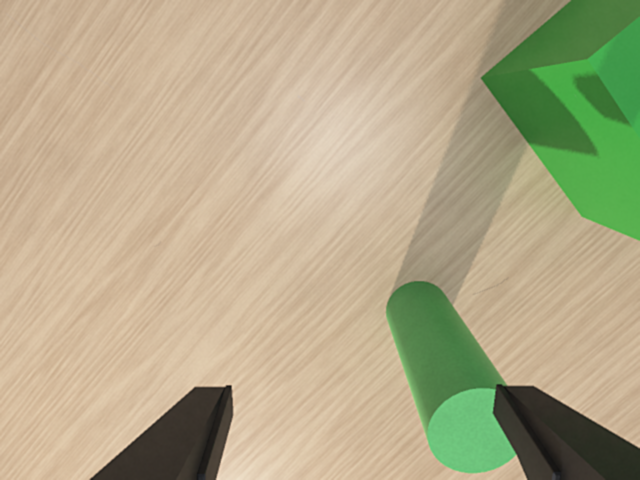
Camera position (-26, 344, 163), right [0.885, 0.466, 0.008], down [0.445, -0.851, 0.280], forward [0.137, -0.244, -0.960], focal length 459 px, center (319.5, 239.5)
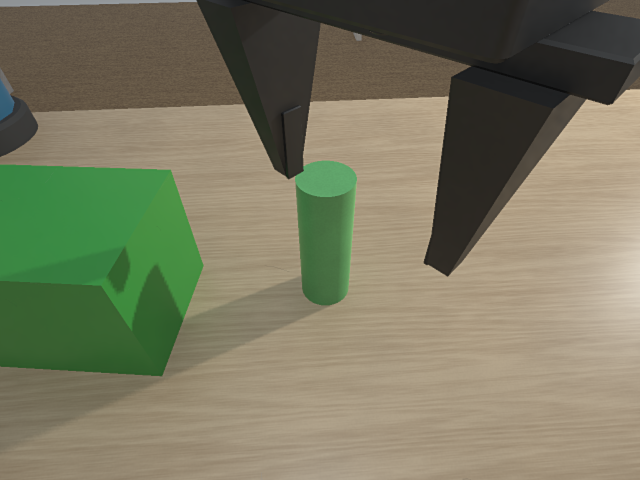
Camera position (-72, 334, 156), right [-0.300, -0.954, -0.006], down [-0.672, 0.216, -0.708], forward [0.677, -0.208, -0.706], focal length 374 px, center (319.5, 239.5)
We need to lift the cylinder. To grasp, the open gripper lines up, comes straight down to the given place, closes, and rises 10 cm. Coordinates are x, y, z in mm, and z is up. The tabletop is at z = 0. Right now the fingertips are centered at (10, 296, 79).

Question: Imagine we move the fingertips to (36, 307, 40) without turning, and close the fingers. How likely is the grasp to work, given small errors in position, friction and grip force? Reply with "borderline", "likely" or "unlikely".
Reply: borderline
